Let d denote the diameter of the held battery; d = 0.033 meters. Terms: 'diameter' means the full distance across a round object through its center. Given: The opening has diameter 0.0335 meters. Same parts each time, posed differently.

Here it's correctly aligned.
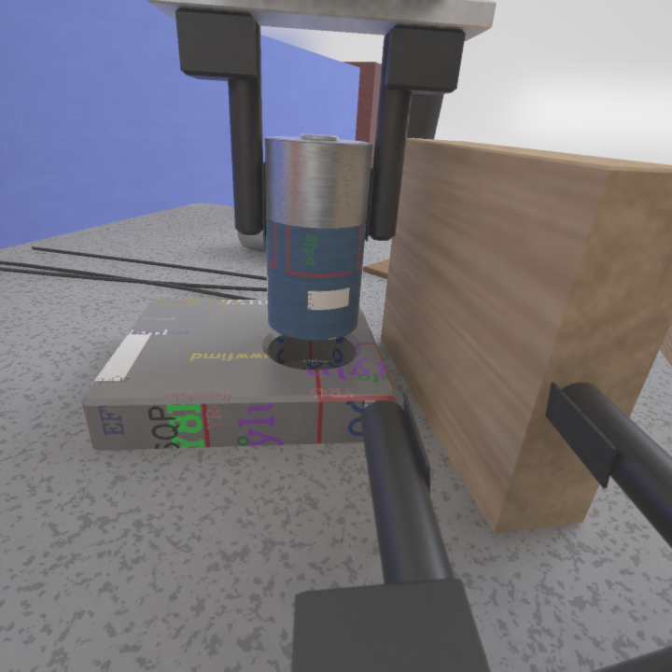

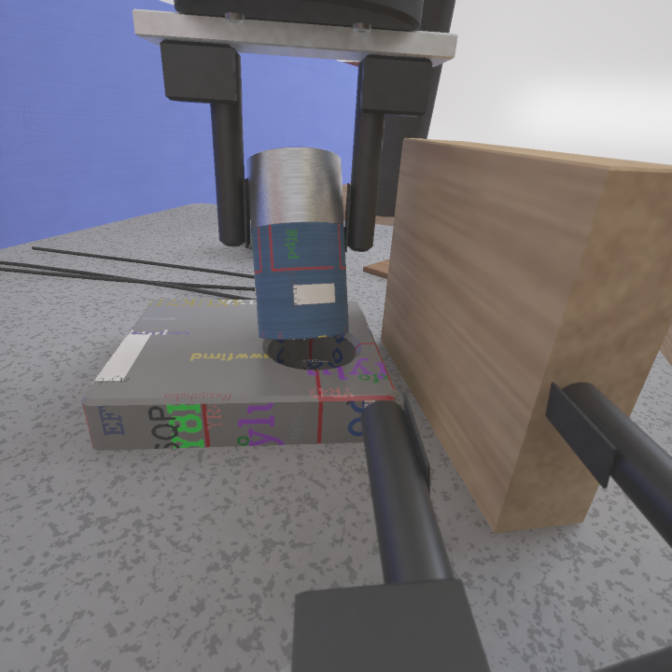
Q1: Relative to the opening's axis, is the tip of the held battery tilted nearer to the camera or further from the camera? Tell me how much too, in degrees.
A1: 20.3° nearer
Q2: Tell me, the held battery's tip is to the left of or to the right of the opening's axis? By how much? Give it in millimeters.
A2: 3.1 mm left
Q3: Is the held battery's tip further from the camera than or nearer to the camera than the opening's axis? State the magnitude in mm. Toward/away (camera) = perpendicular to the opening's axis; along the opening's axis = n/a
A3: 3.1 mm nearer
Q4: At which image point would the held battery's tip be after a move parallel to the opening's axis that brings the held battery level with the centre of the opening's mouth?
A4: x=303, y=348
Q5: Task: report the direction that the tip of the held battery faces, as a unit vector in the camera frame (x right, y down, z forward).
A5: [0.05, 0.99, 0.11]

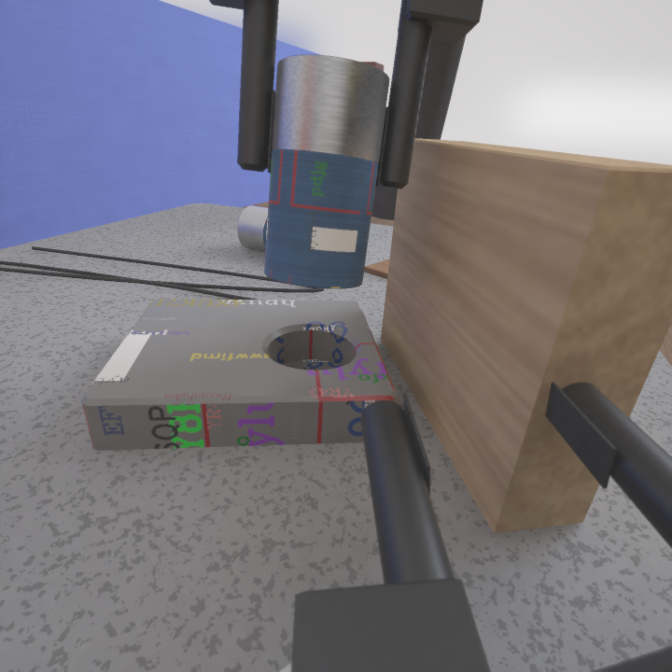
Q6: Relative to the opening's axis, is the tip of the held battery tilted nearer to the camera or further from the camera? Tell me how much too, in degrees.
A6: 8.4° nearer
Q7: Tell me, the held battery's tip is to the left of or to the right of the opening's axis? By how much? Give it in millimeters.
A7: 0.3 mm left
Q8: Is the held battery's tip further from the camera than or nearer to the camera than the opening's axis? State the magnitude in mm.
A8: 6.5 mm nearer
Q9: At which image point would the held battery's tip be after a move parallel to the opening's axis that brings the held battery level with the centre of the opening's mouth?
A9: x=311, y=352
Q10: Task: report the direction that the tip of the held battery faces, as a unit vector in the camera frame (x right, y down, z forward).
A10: [-0.11, 0.95, 0.31]

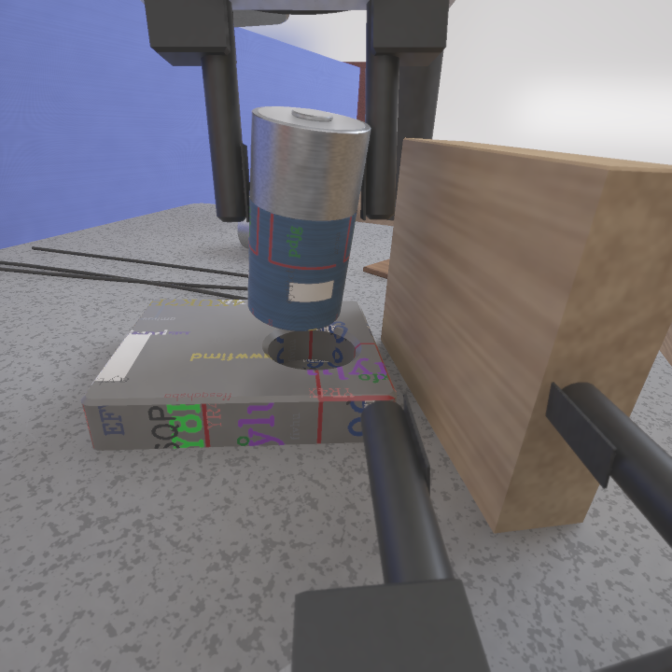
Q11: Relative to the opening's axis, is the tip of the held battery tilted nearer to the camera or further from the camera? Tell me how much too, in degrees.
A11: 8.7° further
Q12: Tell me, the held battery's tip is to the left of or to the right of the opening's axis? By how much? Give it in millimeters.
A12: 6.8 mm left
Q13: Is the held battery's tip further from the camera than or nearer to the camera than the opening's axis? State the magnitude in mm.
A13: 1.9 mm nearer
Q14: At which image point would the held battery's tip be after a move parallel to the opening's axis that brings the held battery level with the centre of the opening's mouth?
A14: x=294, y=346
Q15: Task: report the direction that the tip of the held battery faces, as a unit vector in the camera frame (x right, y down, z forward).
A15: [-0.13, 0.81, 0.57]

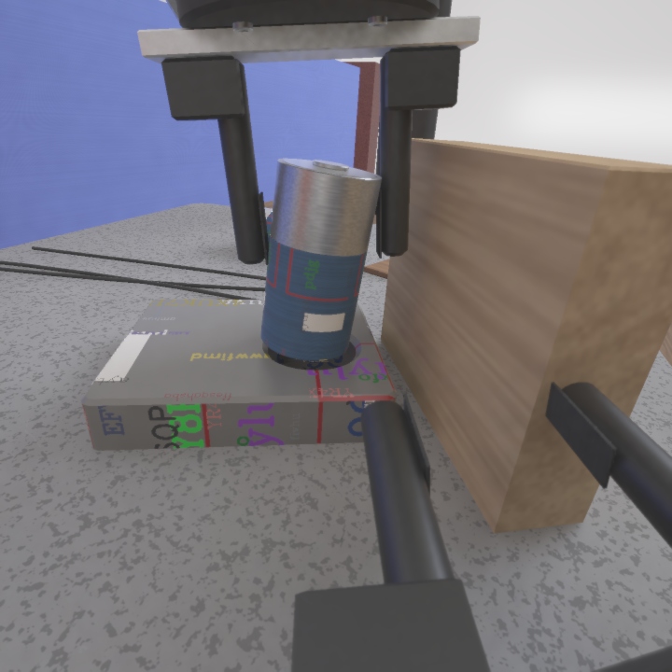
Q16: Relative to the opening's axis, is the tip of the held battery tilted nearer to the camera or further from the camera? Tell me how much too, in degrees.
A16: 0.3° further
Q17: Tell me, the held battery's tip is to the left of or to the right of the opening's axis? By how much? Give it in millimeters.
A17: 2.8 mm left
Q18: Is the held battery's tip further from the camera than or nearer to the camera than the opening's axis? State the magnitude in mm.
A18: 0.5 mm nearer
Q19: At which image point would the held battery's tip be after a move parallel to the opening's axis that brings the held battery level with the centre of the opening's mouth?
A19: x=304, y=345
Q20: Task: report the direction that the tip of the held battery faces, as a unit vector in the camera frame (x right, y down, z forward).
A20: [-0.16, 0.88, 0.44]

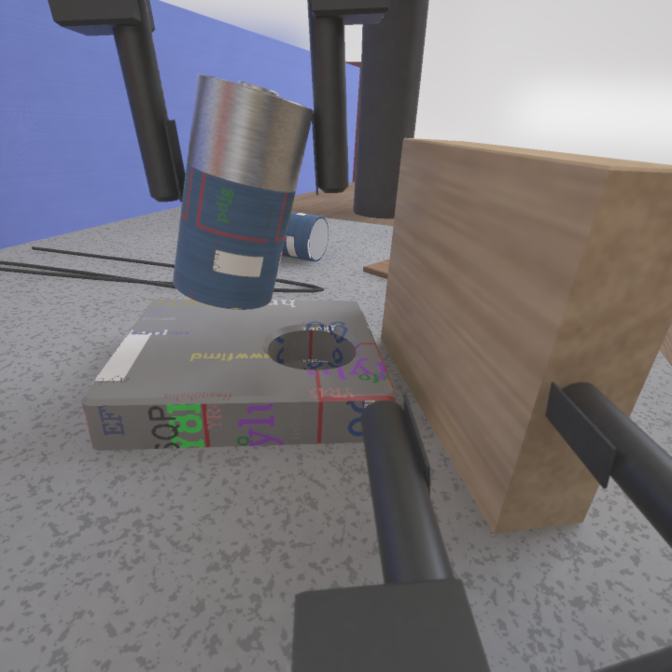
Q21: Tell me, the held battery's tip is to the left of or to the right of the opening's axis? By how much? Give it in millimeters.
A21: 31.1 mm left
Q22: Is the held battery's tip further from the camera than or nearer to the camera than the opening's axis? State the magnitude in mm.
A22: 1.3 mm nearer
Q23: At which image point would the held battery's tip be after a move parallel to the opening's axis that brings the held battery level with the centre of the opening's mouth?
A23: x=227, y=347
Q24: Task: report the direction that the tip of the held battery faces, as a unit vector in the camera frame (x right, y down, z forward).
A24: [-0.26, 0.87, 0.41]

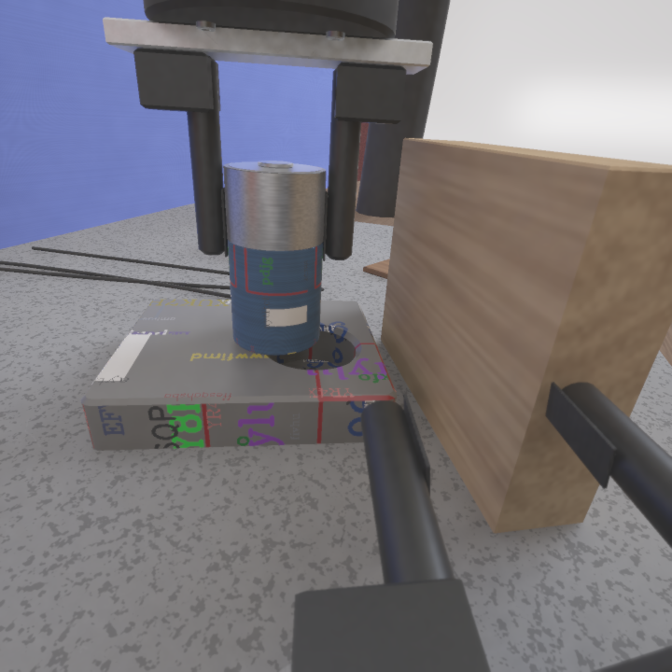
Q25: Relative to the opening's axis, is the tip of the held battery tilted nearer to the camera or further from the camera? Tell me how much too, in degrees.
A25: 0.0°
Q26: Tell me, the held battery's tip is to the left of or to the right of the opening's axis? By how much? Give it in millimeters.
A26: 13.5 mm left
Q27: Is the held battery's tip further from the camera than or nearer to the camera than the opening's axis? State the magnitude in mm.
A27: 5.6 mm further
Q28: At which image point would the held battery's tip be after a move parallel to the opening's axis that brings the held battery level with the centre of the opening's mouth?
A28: x=276, y=337
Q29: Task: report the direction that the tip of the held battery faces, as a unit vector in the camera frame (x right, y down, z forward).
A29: [-0.05, 0.89, 0.45]
